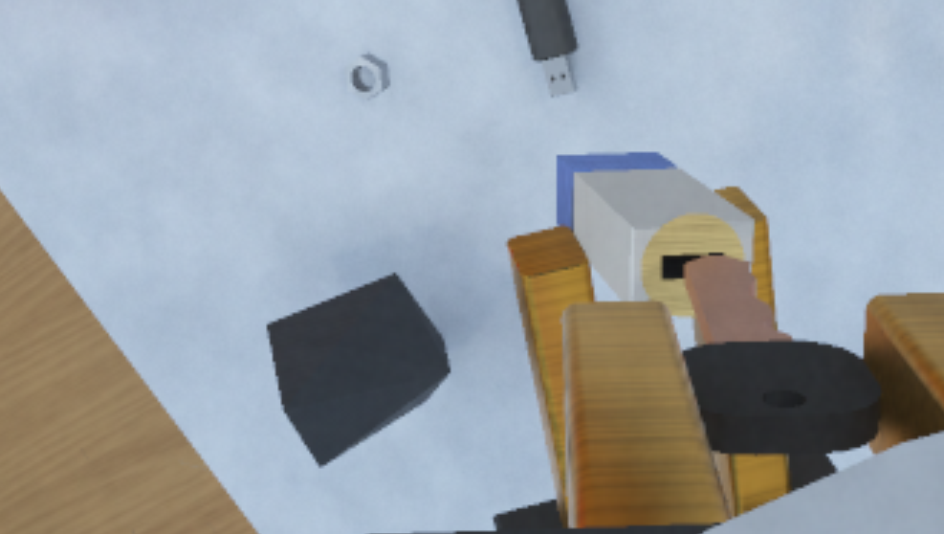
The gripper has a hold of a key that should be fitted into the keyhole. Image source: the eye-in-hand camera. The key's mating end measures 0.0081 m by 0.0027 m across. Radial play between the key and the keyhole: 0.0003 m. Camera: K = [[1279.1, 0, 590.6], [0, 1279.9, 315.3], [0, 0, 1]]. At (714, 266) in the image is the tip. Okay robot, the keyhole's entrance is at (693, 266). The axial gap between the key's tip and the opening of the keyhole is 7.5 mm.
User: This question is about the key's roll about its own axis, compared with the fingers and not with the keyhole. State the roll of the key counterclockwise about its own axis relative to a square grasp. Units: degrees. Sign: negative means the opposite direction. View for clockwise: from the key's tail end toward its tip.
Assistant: 0
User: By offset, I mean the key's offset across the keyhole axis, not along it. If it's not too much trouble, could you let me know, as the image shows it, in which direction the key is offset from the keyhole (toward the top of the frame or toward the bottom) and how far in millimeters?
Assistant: Toward the top of the frame, 2 mm
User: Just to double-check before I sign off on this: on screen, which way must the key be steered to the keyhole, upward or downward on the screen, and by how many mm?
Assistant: Downward, 2 mm
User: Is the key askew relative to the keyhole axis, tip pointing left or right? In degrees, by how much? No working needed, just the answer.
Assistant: 11° right
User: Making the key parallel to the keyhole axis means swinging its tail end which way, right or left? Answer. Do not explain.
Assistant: right
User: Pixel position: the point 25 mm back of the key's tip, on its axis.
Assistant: (745, 335)
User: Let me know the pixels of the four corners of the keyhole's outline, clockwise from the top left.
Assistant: (661, 255), (725, 252), (723, 276), (660, 279)
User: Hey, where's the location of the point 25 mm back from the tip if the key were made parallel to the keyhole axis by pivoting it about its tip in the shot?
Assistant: (790, 331)
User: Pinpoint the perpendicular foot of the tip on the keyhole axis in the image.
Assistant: (711, 282)
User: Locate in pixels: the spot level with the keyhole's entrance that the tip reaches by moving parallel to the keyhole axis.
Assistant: (696, 250)
